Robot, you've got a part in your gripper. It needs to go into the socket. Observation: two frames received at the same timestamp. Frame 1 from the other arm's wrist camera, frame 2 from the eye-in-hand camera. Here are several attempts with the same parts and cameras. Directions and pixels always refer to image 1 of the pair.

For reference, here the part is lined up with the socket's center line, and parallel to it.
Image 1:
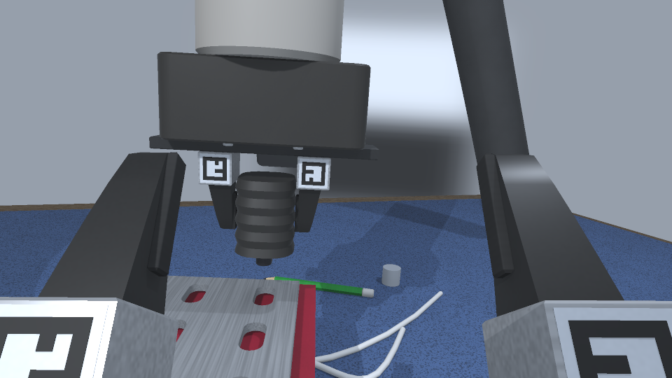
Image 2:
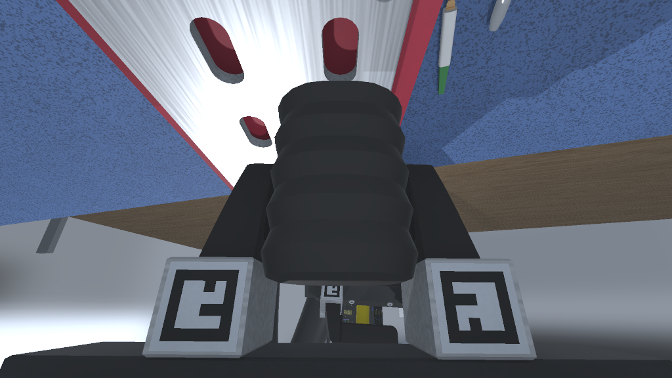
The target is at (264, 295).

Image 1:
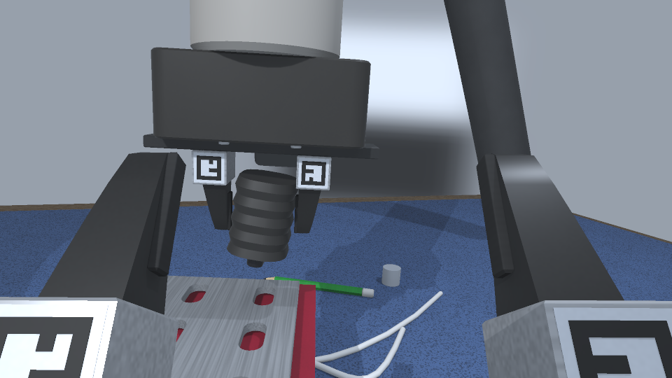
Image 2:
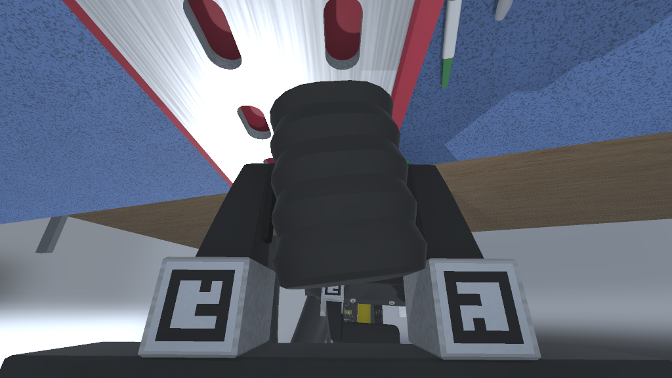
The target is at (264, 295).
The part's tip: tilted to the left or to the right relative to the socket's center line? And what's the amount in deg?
7° left

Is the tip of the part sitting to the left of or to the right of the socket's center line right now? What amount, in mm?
4.5 mm left

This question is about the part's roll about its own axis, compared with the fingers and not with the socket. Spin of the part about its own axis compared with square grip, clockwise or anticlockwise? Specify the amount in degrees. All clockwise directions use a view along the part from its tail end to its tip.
3° clockwise

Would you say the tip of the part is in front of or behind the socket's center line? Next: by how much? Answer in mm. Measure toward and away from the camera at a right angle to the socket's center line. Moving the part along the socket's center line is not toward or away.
4.8 mm in front

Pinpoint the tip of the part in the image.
(257, 260)

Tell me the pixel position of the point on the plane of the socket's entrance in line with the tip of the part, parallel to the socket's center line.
(256, 299)

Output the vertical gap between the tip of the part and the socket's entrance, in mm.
23.6

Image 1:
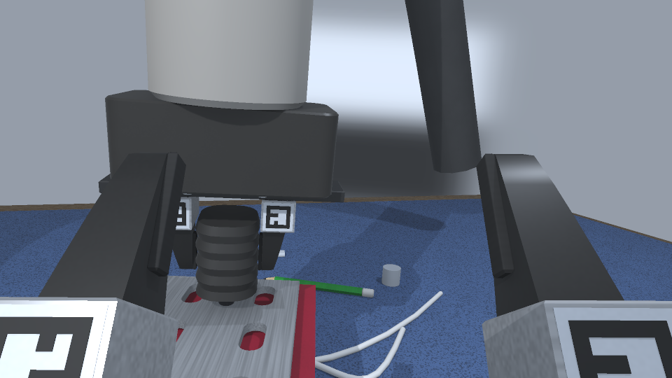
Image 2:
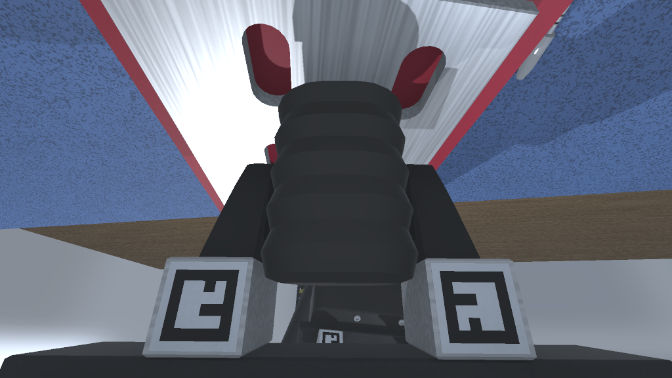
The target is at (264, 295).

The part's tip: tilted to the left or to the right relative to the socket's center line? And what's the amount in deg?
1° left

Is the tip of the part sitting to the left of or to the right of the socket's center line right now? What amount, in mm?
20.6 mm left

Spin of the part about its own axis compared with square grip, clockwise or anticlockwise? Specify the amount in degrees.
0°

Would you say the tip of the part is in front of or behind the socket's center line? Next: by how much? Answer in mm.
4.8 mm in front

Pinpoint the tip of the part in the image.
(227, 295)

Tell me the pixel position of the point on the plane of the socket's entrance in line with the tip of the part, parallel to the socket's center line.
(227, 300)

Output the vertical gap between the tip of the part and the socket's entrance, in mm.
2.9
